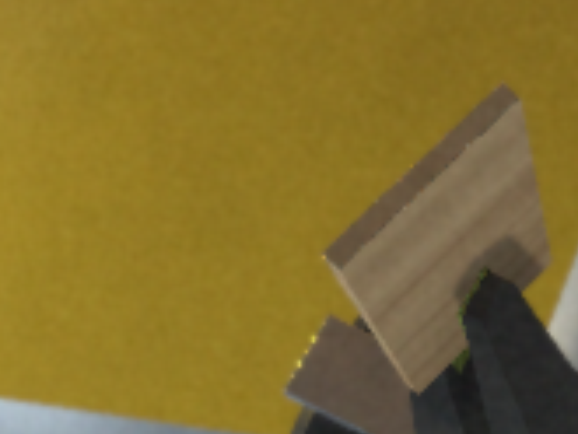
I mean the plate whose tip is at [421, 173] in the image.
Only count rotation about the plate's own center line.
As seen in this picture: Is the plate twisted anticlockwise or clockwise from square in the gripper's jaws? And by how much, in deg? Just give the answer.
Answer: Clockwise, 16°
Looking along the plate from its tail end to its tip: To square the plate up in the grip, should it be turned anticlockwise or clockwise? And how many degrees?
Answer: Clockwise, 16°
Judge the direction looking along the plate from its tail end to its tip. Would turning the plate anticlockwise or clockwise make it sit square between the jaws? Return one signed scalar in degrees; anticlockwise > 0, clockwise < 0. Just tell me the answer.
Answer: -16
